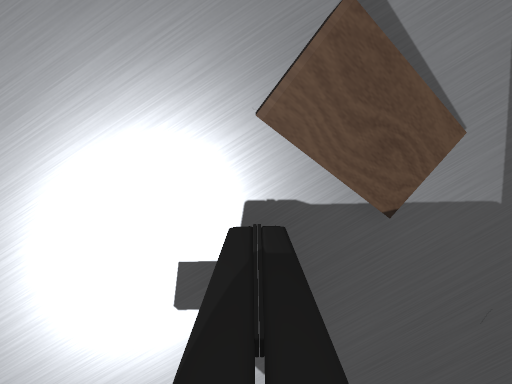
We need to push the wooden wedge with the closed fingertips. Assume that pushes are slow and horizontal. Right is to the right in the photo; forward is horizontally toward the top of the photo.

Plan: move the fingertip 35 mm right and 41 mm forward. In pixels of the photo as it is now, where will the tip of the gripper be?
[381, 100]

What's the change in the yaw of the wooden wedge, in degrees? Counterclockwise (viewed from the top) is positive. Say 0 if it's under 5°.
45

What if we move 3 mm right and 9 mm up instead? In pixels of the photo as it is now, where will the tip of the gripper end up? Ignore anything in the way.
[268, 246]
